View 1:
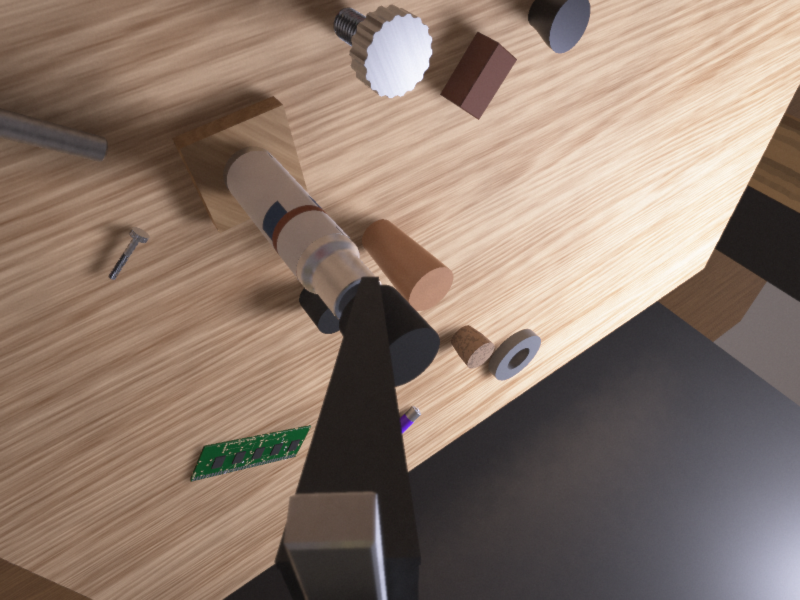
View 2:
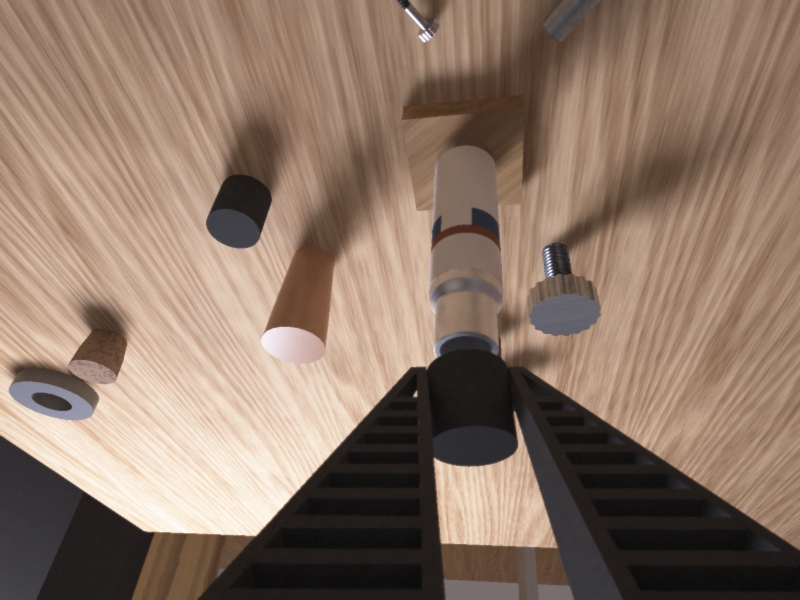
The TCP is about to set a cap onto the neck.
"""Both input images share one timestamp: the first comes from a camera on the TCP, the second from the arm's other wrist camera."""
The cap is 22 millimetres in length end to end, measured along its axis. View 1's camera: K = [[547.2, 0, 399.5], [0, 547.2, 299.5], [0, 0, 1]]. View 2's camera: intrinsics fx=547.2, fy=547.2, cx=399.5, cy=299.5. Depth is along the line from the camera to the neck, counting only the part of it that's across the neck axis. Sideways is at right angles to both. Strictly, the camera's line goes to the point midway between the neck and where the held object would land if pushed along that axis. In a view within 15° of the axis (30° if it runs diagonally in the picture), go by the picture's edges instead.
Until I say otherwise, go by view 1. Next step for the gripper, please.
Swing the cap's tail end 4.0° away from the camera, pivoting on its leading end. Then push it straight on.
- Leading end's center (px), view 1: (369, 312)
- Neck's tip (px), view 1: (358, 300)
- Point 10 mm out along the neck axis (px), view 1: (375, 319)
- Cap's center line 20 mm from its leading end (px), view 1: (404, 353)
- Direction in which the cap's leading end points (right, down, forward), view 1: [-0.54, -0.57, 0.62]
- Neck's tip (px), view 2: (466, 351)
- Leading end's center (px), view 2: (466, 371)
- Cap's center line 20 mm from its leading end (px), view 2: (472, 439)
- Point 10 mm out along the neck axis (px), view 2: (466, 382)
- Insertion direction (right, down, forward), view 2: [0.07, -0.77, 0.63]
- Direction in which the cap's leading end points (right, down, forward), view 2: [0.01, -0.75, 0.66]
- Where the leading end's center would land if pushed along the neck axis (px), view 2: (466, 351)
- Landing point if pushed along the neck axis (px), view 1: (358, 299)

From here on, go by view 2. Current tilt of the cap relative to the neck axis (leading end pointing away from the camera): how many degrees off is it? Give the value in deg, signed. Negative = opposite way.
1.3
